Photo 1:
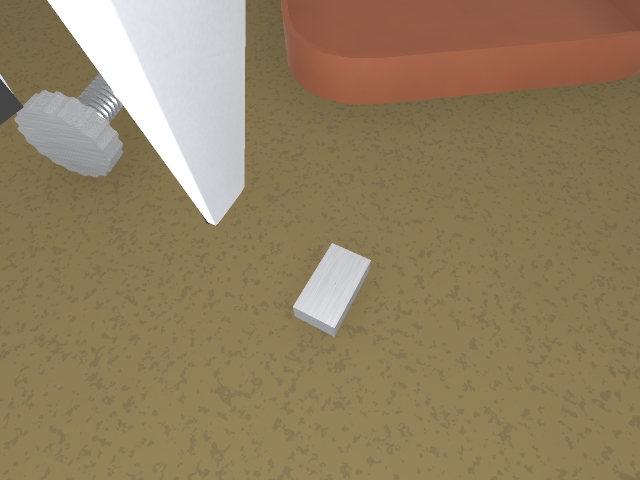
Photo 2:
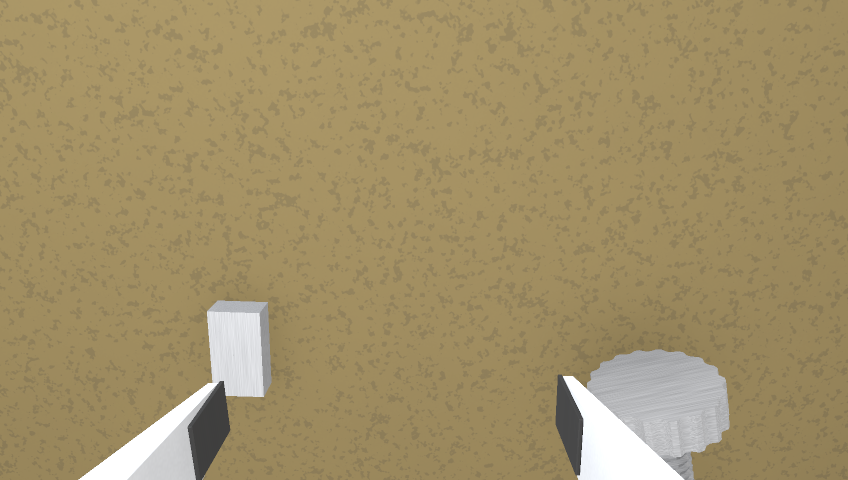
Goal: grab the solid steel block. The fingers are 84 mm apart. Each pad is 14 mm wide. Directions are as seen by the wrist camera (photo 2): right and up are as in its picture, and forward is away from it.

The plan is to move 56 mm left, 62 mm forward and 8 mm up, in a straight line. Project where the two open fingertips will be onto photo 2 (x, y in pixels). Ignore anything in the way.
(137, 331) and (363, 327)

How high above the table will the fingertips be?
20 mm

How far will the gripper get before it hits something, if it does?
All the way

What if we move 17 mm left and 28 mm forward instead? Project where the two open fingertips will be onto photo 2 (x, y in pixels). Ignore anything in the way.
(207, 377) and (479, 372)

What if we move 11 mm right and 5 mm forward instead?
(276, 399) and (594, 393)

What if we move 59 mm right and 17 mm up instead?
(456, 340) and (786, 334)

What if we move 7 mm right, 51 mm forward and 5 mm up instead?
(299, 346) and (539, 341)
